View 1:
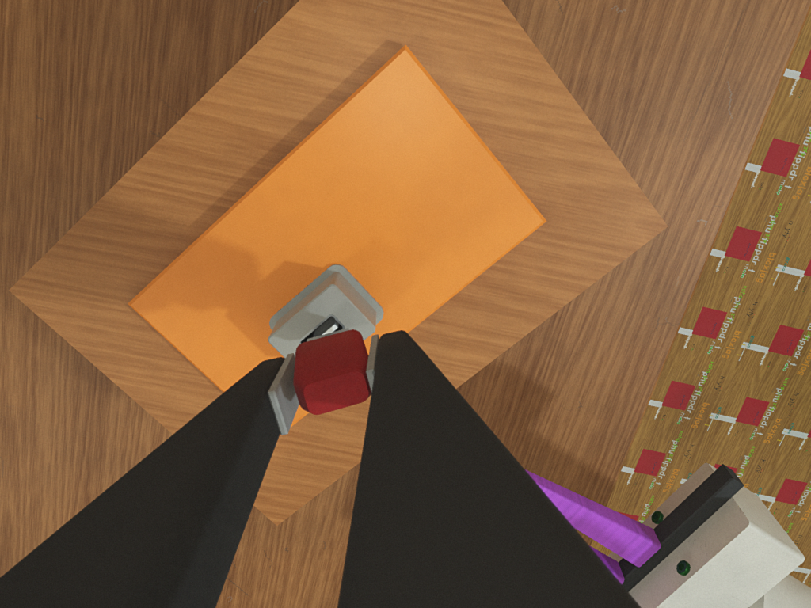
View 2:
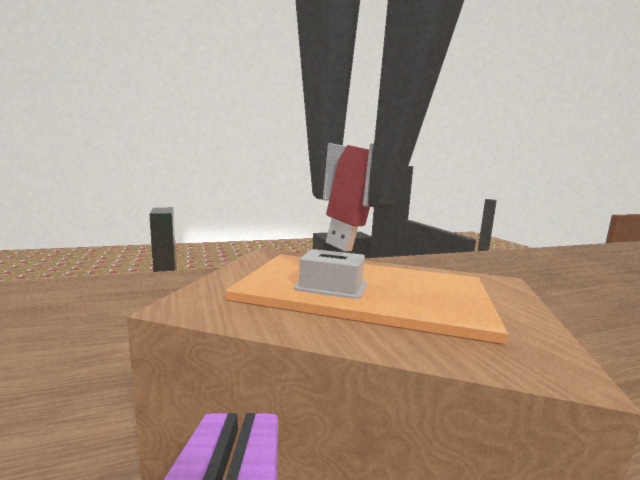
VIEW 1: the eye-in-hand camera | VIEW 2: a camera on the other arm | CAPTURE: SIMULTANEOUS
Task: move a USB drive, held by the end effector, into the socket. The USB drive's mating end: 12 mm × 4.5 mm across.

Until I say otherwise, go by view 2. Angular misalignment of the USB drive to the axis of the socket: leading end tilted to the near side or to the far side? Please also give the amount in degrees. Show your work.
If it were straight, the USB drive would be seen about 76° from end-on
It's seen about 75° from end-on
Its tail end leans 76 - 75 = 1° to the near side, so its leading end points to the far side
=> Far side, 1°
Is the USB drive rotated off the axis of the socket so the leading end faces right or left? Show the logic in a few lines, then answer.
Leading end at (338, 246)
30 mm back along its center line: (355, 179)
If it were straight, that would be at (342, 177)
The difference has a component of 13.2 px right
At about 2.4 px/mm, that's 13.2 / 2.4 = 5.5 mm
Its tail end leans asin(5.5 / 30) = 11° that way, so its leading end points left
=> Left
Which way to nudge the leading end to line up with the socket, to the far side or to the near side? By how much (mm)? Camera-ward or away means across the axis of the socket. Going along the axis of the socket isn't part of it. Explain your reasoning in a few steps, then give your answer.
View 2: leading end at (338, 246), socket at (333, 256)
View 1: leading end at (330, 340), socket at (321, 335)
Let g be the gap along the axis, d the offset away from view 2's camera, and s the offset to the right in view 2
s ≈ 2.1 mm
In view 2 it looks 4.5 mm out along the axis: 0.96 g + 0.27 d = 4.5
In view 1 it looks 2.7 mm across the axis (right is positive): -0.94 d + 0.33 s = 2.7
Solving: g = 5.3 mm, d = -2.1 mm
=> Far side, 2.1 mm
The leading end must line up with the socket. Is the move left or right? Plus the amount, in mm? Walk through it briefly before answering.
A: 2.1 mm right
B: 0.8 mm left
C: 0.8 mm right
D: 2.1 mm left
Leading end at (338, 246), socket at (333, 256)
Gap along the axis ≈ 5.2 mm
Pushed straight in, it lands at (337, 258)
Its miss has a component of 4.8 px right
Scale that way ≈ 2.25 px/mm
Offset = 4.8 / 2.25 = 2.1 mm
=> D
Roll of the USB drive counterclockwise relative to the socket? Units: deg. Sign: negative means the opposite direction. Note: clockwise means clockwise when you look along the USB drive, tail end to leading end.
-28
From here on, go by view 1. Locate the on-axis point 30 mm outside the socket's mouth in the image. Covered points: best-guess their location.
(307, 382)
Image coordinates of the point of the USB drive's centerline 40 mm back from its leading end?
(335, 388)
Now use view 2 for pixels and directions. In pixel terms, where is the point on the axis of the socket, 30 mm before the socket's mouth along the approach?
(336, 189)
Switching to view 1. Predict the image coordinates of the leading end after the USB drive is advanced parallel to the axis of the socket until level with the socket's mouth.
(331, 333)
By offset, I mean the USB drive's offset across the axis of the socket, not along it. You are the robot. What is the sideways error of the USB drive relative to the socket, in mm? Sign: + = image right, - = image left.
+2.7 mm
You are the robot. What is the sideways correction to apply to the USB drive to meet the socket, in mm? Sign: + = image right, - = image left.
-2.7 mm
